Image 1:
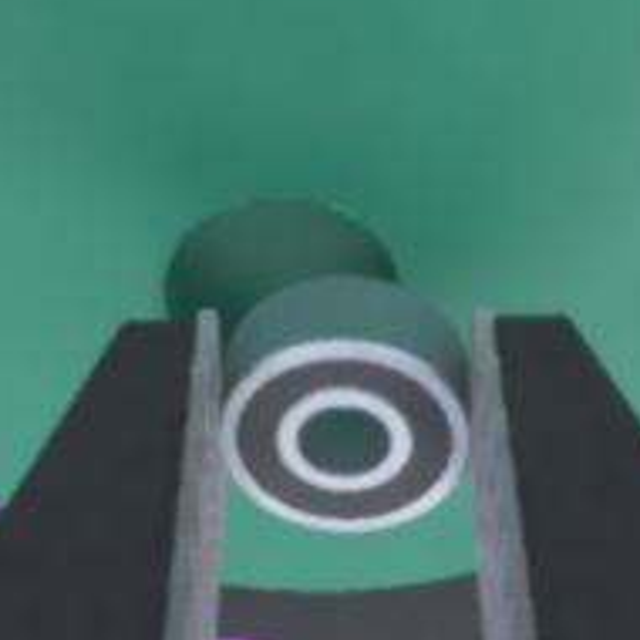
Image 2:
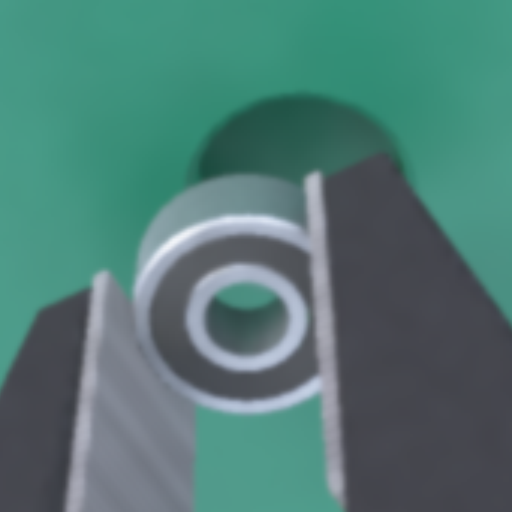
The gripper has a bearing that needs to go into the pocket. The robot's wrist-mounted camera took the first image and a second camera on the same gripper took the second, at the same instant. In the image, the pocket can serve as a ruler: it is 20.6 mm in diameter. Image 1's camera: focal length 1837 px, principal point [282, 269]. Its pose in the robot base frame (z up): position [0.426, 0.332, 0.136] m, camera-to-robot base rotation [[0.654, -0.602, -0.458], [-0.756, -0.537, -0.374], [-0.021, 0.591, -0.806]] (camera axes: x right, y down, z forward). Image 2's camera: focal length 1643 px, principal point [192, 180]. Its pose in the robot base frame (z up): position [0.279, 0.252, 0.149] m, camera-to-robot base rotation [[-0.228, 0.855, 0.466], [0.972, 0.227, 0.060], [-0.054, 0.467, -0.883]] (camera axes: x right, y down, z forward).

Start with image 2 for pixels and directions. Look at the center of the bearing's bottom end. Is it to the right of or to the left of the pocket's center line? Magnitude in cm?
Left, 0.5 cm
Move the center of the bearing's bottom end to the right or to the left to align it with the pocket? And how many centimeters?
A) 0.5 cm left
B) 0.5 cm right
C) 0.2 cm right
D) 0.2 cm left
B
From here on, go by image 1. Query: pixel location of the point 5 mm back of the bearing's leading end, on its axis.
[345, 413]
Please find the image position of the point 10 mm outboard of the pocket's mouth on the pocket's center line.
[279, 377]
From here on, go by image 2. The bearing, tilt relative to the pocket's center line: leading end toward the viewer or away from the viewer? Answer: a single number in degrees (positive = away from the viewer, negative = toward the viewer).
2
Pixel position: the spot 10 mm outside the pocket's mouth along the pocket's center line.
[300, 251]
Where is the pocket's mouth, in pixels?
[300, 198]
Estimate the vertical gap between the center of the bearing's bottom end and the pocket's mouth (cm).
1.0 cm
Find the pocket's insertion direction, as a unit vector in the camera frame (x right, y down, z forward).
[0.05, -0.47, 0.88]
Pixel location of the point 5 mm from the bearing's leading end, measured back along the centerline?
[246, 300]
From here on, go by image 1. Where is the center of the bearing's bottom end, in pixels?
[347, 373]
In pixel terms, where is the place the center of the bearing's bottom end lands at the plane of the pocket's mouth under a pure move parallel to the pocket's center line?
[346, 302]
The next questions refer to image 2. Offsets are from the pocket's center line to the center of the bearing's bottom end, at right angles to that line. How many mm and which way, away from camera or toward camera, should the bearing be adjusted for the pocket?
3 mm toward the camera.
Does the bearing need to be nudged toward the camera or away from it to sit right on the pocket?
Toward it
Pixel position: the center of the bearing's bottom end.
[246, 272]
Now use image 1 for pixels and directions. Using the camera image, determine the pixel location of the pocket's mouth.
[281, 303]
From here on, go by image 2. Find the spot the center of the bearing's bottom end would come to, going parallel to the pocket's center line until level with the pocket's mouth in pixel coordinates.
[248, 221]
